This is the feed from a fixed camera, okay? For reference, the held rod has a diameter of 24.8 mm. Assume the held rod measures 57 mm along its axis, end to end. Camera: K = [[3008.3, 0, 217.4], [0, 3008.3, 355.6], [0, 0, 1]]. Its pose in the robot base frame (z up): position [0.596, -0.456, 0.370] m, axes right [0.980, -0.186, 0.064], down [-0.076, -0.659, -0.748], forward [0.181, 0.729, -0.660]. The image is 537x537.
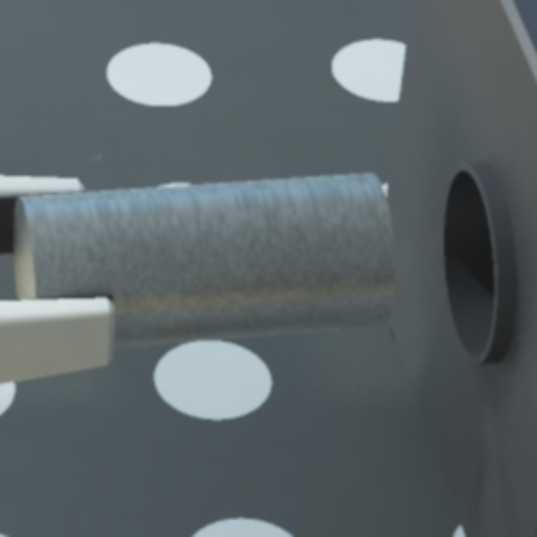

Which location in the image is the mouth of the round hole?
x=468, y=263

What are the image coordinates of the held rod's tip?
x=375, y=250

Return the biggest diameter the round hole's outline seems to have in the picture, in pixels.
186

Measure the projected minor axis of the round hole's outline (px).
49

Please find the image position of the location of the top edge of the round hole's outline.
x=462, y=170

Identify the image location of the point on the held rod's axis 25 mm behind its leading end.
x=223, y=261

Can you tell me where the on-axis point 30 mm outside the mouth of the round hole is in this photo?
x=289, y=276

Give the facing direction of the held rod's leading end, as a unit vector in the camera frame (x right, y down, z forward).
[0.98, -0.08, 0.18]

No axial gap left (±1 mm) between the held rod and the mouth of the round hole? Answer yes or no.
no

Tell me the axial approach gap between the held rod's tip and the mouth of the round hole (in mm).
16.5

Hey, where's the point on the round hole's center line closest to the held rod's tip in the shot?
x=370, y=270

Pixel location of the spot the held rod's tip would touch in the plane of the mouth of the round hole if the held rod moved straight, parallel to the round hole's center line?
x=474, y=243

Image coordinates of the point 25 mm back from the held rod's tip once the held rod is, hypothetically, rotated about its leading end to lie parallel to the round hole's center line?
x=223, y=261

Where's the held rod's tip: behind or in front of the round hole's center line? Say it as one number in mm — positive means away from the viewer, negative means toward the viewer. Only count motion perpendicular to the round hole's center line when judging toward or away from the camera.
-4.7

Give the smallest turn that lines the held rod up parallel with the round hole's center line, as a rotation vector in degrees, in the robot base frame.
[0, 0, 0]

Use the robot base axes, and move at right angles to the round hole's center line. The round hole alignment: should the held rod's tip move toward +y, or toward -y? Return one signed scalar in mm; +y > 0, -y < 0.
+1.5

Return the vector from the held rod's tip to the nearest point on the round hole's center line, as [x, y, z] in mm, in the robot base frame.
[0.0, 1.5, -5.5]

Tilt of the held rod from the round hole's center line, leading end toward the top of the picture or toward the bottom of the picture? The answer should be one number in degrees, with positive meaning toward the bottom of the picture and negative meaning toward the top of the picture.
0

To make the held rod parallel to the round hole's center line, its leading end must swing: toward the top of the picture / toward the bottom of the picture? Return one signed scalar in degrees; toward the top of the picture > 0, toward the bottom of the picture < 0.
0

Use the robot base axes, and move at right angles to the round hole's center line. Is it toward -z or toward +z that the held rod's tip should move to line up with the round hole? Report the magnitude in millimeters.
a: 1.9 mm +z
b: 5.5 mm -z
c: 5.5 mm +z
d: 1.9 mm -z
b
